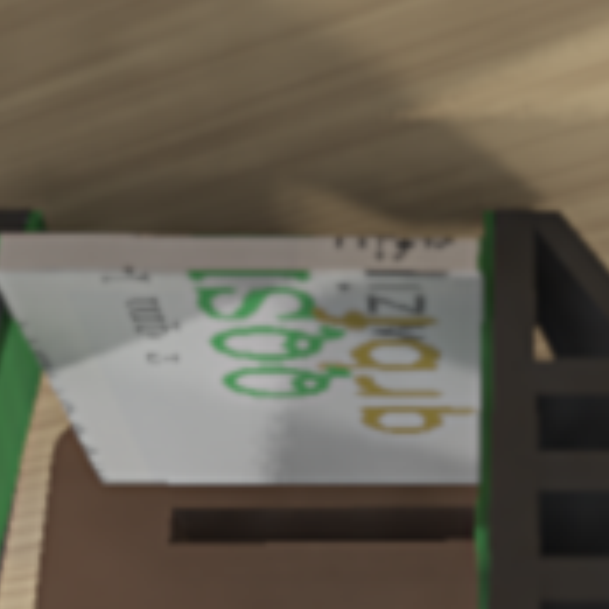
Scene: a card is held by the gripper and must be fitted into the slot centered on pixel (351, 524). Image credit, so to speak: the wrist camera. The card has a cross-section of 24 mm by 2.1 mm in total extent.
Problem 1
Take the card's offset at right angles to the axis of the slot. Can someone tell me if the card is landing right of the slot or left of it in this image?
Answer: It's landing left of it.
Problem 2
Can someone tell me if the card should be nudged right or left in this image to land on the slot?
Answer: It should be nudged right.
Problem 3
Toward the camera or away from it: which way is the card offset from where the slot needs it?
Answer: Away
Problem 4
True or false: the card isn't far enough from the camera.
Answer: False
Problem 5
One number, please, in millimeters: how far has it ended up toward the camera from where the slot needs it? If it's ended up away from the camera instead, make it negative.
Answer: -2 mm
